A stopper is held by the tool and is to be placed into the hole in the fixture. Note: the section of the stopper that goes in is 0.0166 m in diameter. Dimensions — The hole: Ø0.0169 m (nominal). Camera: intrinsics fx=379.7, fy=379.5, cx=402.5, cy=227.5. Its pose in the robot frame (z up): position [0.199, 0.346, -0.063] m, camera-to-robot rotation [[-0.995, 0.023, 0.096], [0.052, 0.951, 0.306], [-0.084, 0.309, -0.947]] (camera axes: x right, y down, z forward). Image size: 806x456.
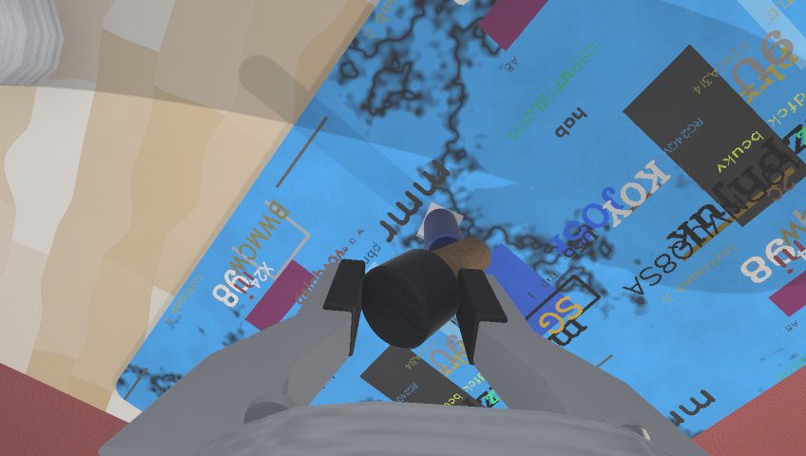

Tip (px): [474, 254]
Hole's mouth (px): [446, 254]
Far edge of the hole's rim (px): [451, 271]
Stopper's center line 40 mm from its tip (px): [406, 299]
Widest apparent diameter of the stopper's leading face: 37 px
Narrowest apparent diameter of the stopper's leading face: 31 px
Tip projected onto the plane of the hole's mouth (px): [463, 231]
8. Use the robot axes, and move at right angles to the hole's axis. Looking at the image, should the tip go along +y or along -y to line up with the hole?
+y
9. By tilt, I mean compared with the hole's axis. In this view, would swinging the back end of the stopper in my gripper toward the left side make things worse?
Yes
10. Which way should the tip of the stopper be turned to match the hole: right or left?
Left
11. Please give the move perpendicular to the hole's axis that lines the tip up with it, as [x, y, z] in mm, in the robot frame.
[7.8, 10.6, 1.1]
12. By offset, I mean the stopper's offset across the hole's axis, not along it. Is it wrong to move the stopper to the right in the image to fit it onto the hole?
Yes
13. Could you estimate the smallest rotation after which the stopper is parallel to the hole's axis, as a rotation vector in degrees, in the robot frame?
[3, -34, -3]
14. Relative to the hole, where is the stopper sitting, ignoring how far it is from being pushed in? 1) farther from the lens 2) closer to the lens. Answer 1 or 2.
2
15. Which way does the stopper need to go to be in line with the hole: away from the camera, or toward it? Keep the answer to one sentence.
It needs to go away from the camera.
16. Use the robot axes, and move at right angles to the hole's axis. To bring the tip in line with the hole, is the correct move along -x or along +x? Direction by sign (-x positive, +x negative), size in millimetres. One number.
-8
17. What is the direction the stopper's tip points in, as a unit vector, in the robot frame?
[-0.53, 0.02, -0.85]
